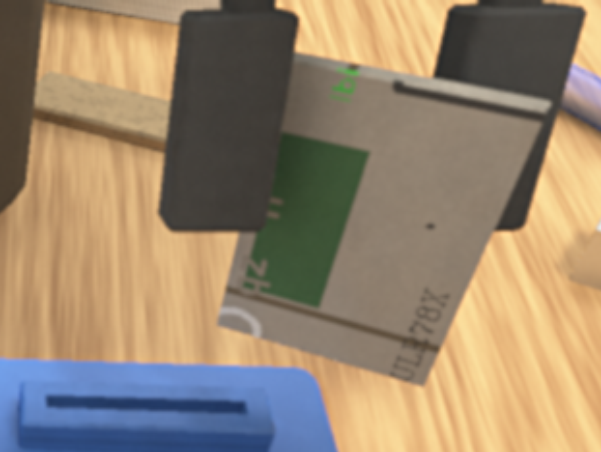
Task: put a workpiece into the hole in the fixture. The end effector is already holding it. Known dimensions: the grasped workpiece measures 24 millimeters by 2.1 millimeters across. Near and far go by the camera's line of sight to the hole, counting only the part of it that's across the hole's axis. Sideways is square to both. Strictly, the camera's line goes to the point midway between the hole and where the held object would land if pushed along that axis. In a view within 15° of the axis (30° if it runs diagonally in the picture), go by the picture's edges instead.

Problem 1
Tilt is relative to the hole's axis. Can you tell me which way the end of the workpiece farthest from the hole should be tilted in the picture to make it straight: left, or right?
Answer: Right
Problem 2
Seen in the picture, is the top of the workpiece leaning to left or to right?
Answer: left
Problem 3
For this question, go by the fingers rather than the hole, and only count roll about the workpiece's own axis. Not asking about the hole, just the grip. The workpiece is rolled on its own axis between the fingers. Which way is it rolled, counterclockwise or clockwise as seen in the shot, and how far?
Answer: Clockwise, 28°
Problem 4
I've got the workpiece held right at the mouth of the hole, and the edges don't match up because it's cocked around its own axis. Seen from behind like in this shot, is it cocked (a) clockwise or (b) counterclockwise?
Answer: a
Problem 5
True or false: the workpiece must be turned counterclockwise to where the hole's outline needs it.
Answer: True
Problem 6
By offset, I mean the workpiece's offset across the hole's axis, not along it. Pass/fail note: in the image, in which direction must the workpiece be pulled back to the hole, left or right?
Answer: Left
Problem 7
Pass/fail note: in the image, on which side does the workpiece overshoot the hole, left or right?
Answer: Right
